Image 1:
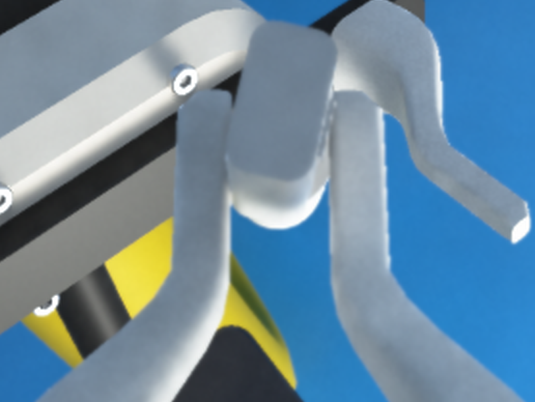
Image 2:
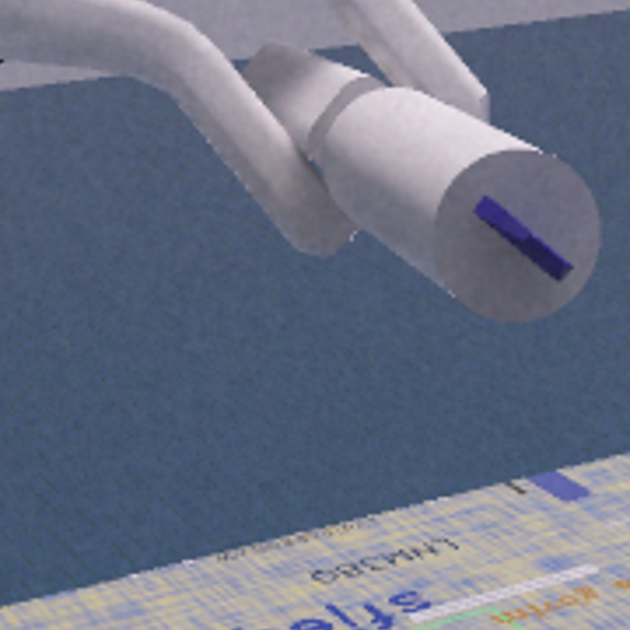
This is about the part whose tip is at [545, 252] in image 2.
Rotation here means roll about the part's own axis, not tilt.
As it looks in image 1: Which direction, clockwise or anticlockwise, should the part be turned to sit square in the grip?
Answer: Anticlockwise
